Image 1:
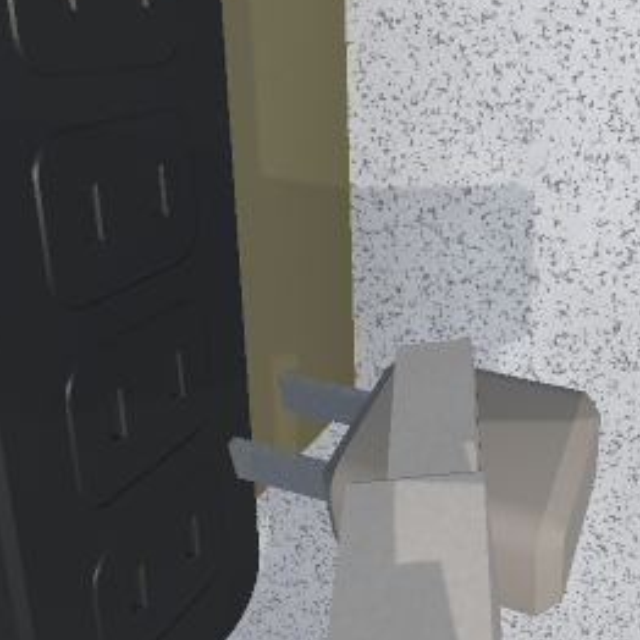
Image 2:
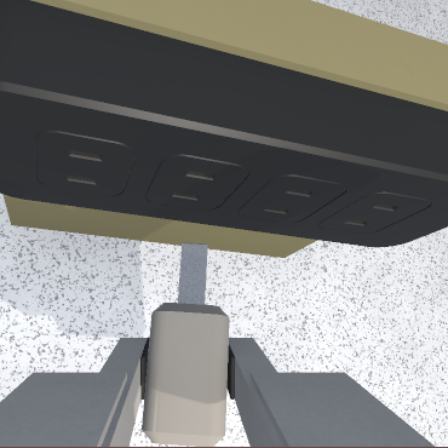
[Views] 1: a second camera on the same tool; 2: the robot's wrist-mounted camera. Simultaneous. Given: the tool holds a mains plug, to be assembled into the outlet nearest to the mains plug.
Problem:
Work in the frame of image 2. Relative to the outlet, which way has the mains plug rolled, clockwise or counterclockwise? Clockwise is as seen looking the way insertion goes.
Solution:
Counterclockwise
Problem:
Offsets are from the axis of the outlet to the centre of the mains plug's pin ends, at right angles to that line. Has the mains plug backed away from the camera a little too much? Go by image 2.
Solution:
No
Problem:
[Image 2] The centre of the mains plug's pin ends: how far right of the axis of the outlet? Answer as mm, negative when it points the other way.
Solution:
0.3
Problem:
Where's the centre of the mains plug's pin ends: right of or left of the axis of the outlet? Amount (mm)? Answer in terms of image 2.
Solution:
0.3 mm right
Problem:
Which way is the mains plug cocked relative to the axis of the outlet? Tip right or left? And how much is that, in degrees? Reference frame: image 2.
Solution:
2.6 degrees right
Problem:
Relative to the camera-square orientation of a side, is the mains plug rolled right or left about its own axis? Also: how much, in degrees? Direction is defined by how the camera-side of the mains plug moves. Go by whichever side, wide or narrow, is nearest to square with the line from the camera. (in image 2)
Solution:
0.6 degrees right
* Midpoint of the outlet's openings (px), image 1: [148, 397]
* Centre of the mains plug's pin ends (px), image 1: [259, 421]
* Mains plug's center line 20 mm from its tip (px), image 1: [391, 455]
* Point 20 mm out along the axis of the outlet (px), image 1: [268, 421]
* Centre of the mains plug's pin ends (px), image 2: [194, 252]
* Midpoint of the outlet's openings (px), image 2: [193, 186]
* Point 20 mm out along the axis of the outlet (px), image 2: [192, 256]
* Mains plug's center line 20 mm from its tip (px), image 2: [189, 328]
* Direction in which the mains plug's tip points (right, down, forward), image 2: [0.07, -0.96, 0.27]
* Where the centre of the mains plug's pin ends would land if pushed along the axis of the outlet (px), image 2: [195, 185]
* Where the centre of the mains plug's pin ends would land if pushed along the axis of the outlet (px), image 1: [144, 398]
